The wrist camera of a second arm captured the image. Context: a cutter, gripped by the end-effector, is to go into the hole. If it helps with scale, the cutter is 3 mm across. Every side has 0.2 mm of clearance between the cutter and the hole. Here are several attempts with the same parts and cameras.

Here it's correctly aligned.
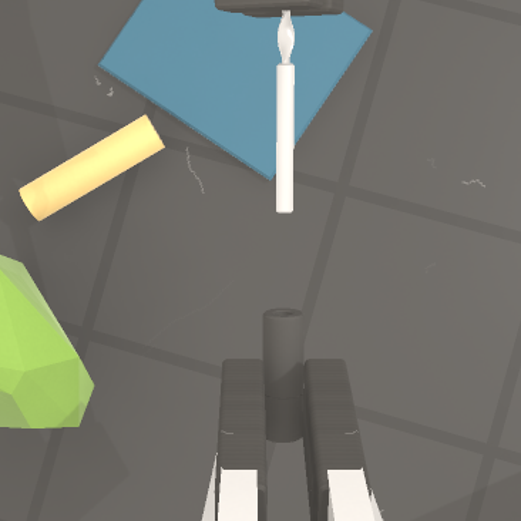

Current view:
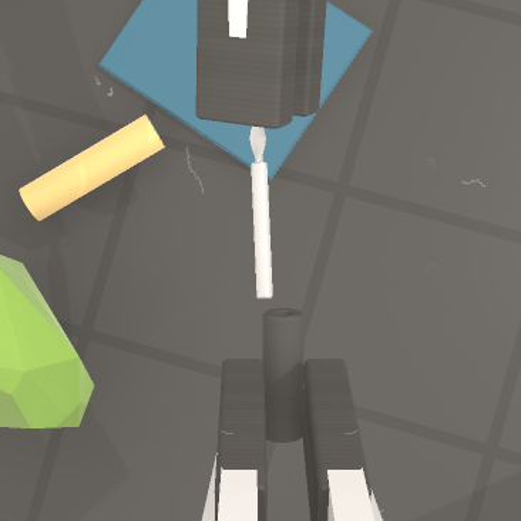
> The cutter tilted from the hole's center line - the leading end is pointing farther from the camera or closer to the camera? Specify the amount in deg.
11.0° closer
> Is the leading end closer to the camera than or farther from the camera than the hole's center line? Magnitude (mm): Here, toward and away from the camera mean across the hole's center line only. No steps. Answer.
5.6 mm farther
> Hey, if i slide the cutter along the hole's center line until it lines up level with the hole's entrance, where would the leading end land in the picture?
(264, 305)
